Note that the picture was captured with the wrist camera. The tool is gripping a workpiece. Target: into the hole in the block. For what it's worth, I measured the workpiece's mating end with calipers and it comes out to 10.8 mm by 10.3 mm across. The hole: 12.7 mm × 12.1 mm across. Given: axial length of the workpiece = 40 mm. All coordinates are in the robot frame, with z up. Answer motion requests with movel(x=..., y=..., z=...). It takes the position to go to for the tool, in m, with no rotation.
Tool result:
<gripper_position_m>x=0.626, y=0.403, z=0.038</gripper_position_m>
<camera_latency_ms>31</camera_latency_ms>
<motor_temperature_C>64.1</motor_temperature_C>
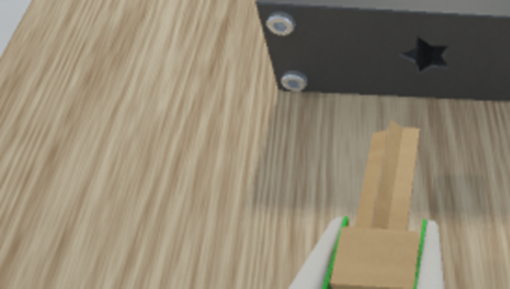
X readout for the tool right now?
0.626 m
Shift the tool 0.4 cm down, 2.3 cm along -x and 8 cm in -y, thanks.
movel(x=0.603, y=0.323, z=0.034)
